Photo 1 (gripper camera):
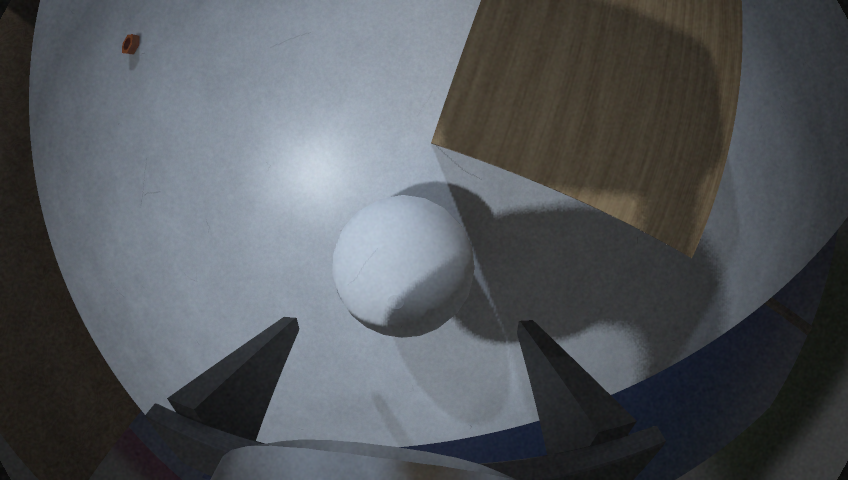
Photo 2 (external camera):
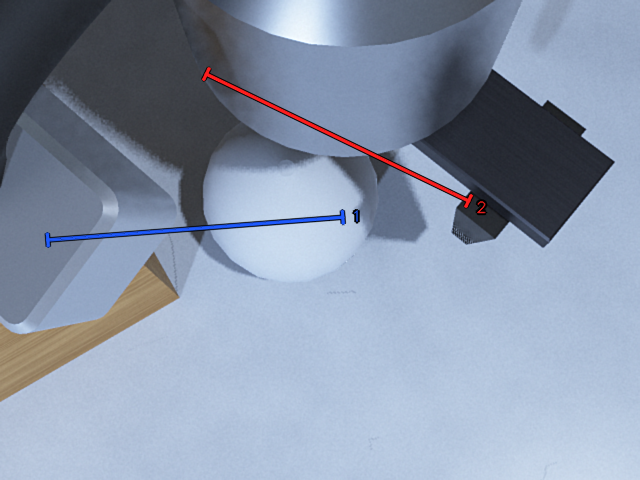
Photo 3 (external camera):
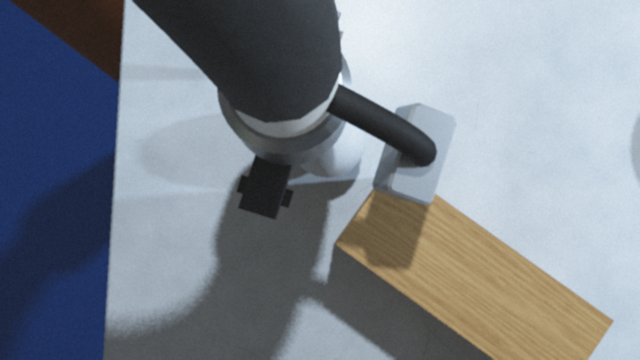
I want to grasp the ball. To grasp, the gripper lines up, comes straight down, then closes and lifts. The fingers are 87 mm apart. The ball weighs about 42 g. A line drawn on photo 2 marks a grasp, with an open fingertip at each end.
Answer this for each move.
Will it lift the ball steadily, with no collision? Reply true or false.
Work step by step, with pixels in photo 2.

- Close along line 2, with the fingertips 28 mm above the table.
Open fingertips: (206, 74) and (468, 200)
Way in: clear.
The fingers overlap it by 15 mm from their tips.
They only catch its edge, so the first finger pushes it aside.
Answer: false
